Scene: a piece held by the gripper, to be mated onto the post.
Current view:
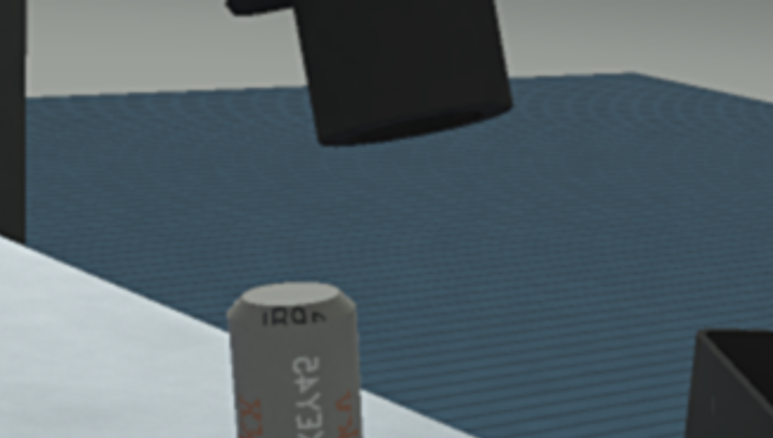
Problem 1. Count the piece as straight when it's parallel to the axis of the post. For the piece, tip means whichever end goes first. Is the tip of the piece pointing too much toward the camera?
Yes

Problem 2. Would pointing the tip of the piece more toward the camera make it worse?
Yes

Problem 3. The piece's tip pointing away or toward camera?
toward

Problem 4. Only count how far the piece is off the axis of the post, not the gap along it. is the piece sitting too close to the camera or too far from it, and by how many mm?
too close to the camera, 12.6 mm

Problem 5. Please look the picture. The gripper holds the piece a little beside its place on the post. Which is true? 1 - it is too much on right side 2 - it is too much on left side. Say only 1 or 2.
1

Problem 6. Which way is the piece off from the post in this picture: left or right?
right

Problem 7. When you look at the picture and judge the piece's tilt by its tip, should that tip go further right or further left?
The tip should go further left.

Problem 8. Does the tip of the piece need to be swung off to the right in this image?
No.

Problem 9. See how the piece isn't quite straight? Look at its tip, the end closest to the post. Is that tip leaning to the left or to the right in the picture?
Right
